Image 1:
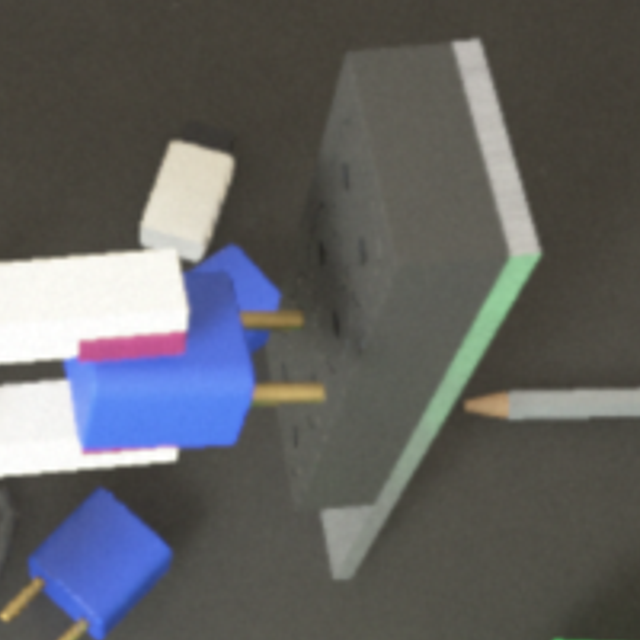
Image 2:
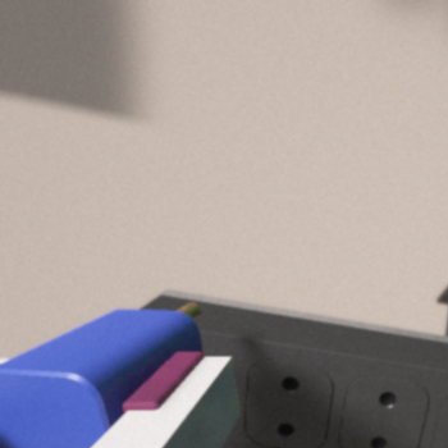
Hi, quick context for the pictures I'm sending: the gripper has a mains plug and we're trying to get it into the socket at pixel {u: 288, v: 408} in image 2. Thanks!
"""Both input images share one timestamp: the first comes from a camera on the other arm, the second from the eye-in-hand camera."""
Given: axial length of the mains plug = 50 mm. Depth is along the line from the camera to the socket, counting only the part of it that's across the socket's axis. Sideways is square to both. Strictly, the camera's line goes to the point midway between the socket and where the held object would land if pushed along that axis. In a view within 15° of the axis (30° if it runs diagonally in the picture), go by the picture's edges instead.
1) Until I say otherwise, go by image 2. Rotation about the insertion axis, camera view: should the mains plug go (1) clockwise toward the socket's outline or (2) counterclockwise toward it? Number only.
1

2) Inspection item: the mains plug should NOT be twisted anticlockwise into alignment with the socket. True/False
True

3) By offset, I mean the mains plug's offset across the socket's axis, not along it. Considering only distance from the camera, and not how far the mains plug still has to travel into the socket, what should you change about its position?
Move it farther from the camera

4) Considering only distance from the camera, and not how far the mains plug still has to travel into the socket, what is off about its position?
It is too close to the camera

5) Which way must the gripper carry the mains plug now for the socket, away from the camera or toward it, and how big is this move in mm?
Away from the camera, 15.8 mm.

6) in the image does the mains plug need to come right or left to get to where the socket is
right

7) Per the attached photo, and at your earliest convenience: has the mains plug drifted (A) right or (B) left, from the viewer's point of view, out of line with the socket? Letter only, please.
B

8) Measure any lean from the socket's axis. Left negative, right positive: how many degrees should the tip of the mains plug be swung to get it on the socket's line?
-7°
